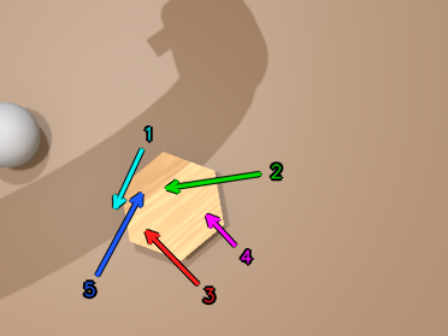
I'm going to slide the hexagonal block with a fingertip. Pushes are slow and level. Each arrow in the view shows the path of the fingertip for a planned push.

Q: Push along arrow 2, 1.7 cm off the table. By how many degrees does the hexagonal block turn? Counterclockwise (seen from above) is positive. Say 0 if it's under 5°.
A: 28
